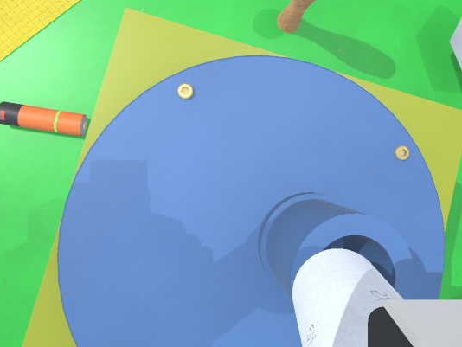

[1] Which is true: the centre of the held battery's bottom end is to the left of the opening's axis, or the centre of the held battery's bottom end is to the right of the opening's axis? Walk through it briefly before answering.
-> Leading end at (337, 293), opening at (354, 279)
Gap along the axis ≈ 10.5 mm
Pushed straight in, it lands at (323, 279)
Its miss has a component of 31.1 px to the left
Scale that way ≈ 3.69 px/mm
Offset = 31.1 / 3.69 = 8.4 mm
So: Left
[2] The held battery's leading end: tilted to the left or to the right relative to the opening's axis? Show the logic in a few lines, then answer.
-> Leading end at (337, 293)
20 mm back along its center line: (359, 336)
If it were straight, that would be at (374, 329)
The difference has a component of 15.1 px to the left
At about 5.23 px/mm, that's 15.1 / 5.23 = 2.9 mm
Its back end leans asin(2.9 / 20) = 8° that way, so its leading end points to the right
So: Right
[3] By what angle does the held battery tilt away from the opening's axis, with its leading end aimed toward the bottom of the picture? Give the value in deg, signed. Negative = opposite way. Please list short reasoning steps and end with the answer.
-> Leading end at (337, 293)
20 mm back along its center line: (359, 336)
If it were straight, that would be at (374, 329)
The difference has a component of 6.3 px toward the bottom of the picture
At about 5.64 px/mm, that's 6.3 / 5.64 = 1.1 mm
Its back end leans asin(1.1 / 20) = 3° that way, so its leading end points toward the top of the picture
So: -3
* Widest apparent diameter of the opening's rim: 89 px
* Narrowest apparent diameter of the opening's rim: 82 px
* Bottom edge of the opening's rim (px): (355, 323)
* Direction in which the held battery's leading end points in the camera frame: [0.00, 0.00, 1.00]
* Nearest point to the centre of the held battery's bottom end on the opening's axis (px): (371, 292)
